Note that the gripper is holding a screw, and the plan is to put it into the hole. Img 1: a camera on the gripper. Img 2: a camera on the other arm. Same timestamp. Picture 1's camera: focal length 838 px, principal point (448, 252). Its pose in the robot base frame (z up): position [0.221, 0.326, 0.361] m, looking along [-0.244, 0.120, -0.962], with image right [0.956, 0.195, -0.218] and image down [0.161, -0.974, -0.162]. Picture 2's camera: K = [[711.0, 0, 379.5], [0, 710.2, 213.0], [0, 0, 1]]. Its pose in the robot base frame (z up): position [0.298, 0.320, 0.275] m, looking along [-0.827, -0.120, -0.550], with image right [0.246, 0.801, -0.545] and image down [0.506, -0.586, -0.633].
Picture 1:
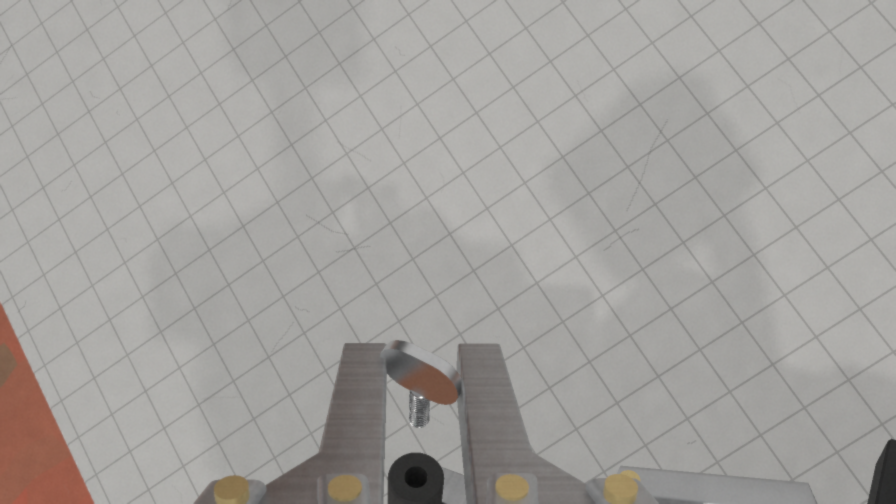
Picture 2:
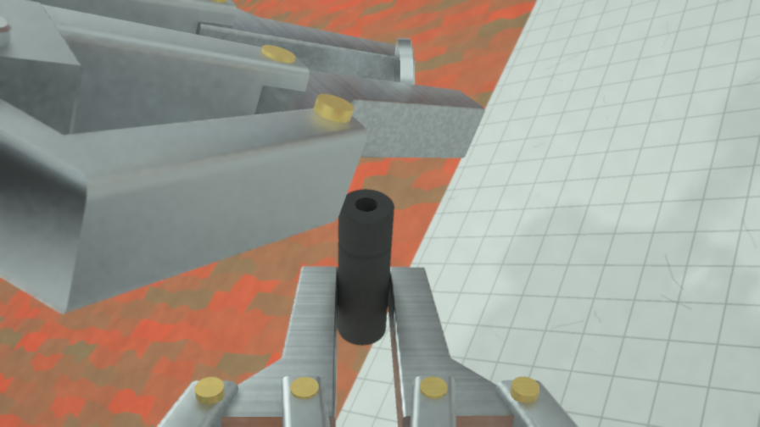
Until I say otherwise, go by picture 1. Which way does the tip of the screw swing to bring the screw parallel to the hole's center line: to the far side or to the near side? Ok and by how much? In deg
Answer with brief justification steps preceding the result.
Tip at (419, 419)
20 mm back along its center line: (422, 357)
If it were straight, that would be at (422, 357)
The difference has a component of 0.0 px to the far side
At about 4.97 px/mm, that's 0.0 / 4.97 = 0.0 mm
Its tail end leans asin(0.0 / 20) = 0° that way
Answer: 0°
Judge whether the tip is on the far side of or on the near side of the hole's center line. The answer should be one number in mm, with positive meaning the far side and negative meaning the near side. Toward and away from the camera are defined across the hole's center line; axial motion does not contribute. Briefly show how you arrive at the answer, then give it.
Picture 1: tip at (419, 419), hole at (416, 477)
Picture 2: tip at (398, 152), hole at (366, 204)
Let g be the gap along the axis, d the offset away from picture 1's camera, and s the offset to the right in picture 1
s ≈ 0.0 mm
In picture 1 it looks 10.3 mm out along the axis: 0.45 g + 0.89 d = 10.3
In picture 2 it looks 10.0 mm out along the axis: 0.79 g + 0.3 d - 0.53 s = 10.0
Solving: g = 10.2 mm, d = 6.4 mm
Answer: 6.4
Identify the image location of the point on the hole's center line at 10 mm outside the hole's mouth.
(417, 451)
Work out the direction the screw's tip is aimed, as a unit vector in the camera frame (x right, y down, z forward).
[-0.05, 0.66, 0.75]
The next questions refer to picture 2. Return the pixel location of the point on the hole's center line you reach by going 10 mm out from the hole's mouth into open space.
(368, 161)
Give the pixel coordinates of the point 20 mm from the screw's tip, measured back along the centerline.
(405, 53)
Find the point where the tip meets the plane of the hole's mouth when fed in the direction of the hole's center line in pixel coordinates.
(395, 195)
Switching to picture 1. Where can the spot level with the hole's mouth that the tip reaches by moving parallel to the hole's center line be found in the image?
(417, 446)
